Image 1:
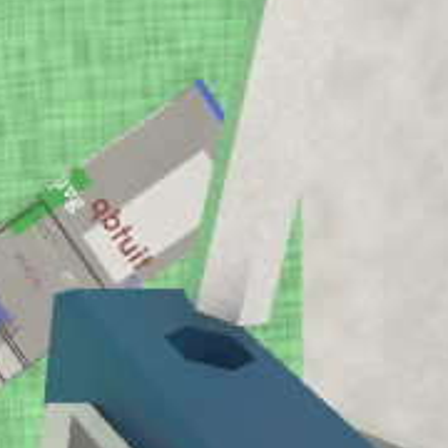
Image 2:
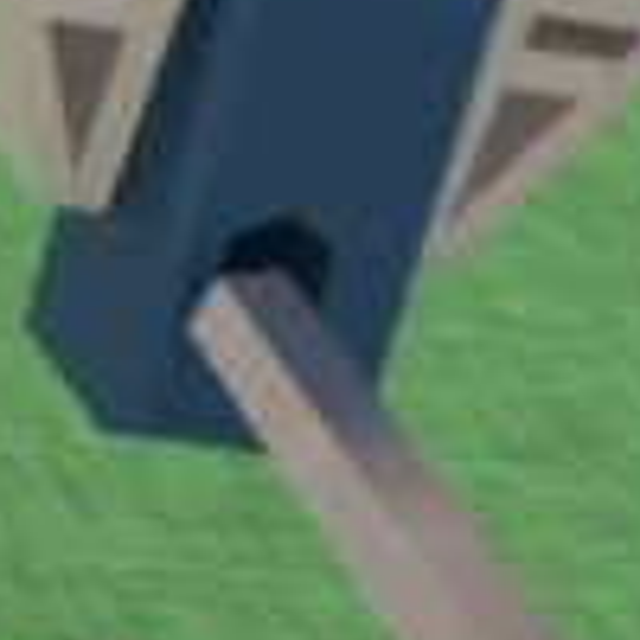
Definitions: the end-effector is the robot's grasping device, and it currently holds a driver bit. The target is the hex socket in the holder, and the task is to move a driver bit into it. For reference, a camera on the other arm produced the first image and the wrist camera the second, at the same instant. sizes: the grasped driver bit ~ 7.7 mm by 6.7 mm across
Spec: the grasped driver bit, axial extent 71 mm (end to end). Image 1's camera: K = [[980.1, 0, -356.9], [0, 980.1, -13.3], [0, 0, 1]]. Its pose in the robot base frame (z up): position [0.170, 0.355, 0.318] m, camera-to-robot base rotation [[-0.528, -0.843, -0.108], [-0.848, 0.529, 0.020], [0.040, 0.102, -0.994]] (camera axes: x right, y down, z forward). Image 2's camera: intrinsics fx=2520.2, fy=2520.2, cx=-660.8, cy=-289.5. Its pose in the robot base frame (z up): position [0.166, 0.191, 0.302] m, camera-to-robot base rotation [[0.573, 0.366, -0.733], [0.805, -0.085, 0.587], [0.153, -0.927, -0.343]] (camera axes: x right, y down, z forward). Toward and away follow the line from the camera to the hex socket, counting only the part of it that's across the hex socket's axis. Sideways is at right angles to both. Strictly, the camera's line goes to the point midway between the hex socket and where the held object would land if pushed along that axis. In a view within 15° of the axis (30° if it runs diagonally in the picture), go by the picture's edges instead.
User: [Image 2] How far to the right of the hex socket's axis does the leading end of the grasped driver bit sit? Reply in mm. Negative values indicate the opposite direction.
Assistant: -3.1
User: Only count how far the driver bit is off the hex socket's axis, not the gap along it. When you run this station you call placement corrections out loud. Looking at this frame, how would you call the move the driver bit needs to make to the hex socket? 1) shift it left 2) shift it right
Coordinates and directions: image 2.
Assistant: 2
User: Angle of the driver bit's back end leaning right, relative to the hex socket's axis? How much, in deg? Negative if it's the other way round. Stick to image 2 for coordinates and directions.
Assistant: -3
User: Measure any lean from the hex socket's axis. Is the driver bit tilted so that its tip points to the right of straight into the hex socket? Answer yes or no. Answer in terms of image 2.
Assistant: yes
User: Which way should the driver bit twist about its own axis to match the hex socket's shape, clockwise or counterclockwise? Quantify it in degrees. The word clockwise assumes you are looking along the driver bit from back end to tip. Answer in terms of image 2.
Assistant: 14° counterclockwise
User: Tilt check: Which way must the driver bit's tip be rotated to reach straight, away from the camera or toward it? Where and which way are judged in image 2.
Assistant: The tip must be rotated 4° toward the camera.
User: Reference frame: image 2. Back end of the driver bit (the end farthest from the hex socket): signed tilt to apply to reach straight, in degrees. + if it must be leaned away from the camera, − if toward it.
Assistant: 4°
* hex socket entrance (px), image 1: (209, 347)
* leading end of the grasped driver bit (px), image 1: (224, 311)
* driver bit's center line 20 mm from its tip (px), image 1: (267, 128)
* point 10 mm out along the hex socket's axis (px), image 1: (221, 257)
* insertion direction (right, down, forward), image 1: [0.00, 0.98, 0.21]
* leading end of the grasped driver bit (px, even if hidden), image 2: (248, 320)
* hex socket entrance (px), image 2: (273, 273)
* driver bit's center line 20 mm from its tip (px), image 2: (375, 497)
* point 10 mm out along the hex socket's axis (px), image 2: (348, 353)
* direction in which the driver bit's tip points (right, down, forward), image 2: [0.01, -0.24, 0.97]
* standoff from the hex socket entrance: 2.9 mm
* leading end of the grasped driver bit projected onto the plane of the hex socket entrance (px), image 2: (229, 298)
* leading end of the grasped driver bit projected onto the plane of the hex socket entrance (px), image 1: (220, 336)
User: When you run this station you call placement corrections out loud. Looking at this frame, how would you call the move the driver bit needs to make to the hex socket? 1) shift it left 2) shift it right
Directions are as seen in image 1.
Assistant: 1
